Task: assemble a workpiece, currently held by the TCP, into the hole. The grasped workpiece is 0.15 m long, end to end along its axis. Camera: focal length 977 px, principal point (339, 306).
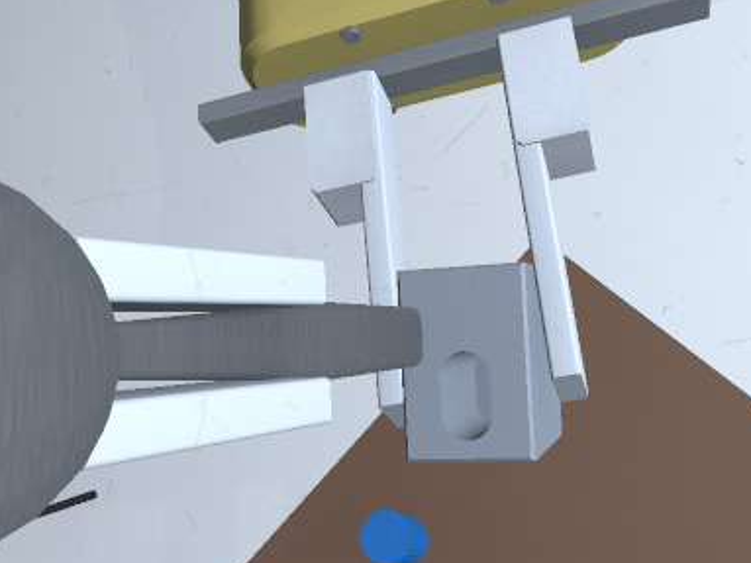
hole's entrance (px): (465, 396)
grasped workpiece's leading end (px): (416, 336)
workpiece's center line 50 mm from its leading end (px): (330, 340)
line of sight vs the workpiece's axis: 15°
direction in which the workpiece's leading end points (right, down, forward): [0.33, 0.02, 0.95]
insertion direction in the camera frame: [0.33, 0.02, 0.95]

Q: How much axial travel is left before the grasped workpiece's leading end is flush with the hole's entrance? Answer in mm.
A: Can't tell exactly from nearly end-on: probably 0 to 9 mm. A side view would help.
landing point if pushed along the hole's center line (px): (416, 336)
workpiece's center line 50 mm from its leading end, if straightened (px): (330, 340)
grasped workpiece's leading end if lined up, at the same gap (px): (465, 396)

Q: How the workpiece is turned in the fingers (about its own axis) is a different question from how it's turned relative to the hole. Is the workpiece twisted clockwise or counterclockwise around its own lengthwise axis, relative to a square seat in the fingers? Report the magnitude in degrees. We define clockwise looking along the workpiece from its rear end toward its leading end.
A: 0°

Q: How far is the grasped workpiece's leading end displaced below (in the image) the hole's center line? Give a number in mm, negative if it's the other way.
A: -11

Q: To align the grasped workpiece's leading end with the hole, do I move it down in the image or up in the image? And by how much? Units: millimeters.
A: down, 11 mm

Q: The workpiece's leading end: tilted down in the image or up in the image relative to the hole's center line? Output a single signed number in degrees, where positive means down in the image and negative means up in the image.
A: 0

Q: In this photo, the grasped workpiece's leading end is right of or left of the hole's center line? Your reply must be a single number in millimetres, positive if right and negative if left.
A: -10
